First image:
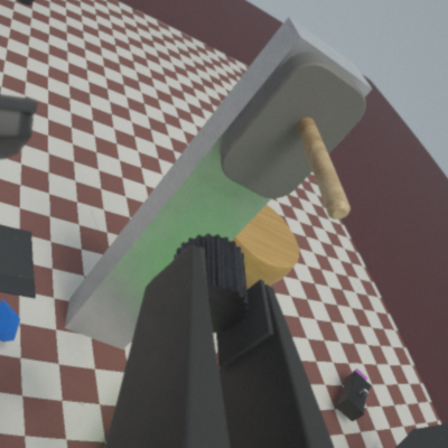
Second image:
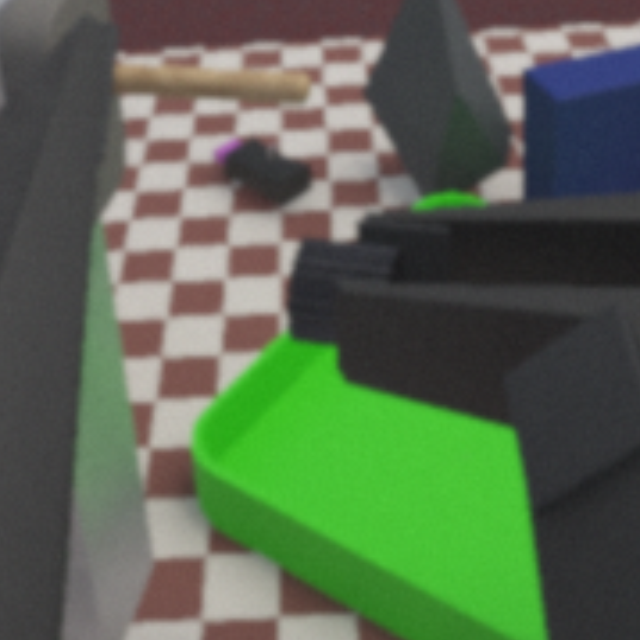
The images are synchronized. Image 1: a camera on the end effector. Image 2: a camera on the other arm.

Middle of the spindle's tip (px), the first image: [339, 213]
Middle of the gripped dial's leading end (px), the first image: [209, 259]
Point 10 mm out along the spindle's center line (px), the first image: [350, 242]
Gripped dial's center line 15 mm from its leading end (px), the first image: [209, 306]
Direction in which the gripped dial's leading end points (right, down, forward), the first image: [0.03, -0.56, 0.83]
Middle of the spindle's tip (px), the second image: [309, 89]
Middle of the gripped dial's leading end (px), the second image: [299, 288]
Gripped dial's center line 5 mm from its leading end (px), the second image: [328, 292]
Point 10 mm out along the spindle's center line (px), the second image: [365, 92]
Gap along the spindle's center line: 1 mm
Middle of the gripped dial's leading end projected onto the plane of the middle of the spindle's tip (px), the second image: [296, 288]
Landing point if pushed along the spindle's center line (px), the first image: [208, 258]
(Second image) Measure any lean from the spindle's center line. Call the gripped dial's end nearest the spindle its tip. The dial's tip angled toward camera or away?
away
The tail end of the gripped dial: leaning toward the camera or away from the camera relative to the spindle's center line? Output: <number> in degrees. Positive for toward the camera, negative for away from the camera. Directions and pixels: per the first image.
2.0
